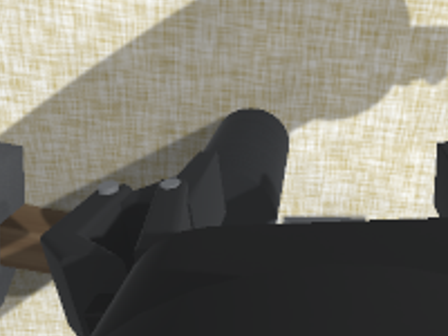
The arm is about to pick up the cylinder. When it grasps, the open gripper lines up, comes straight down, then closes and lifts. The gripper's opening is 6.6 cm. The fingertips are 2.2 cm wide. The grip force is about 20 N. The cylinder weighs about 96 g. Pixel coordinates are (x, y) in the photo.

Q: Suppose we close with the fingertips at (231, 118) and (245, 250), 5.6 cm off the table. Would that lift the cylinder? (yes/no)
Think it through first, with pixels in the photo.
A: Way in: clear.
The fingers overlap it by 2.2 cm from their tips.
Width at the pads: 4.1 cm
Once gripped, the pads press on it head-on.
Weight: about 96 g
Center of mass: (240, 174), 0.2 cm horizontally from the middle of where it's gripped
The pads can hold that.
Answer: yes
